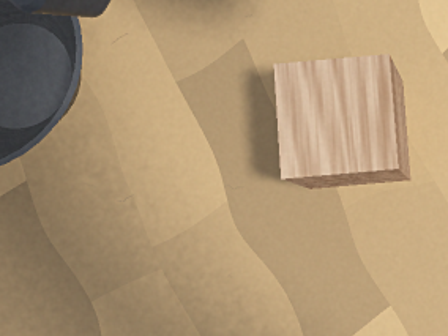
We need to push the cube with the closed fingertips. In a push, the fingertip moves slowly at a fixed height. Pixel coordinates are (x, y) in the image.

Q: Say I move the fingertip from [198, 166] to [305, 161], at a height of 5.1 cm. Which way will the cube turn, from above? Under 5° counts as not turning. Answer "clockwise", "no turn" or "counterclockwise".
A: counterclockwise
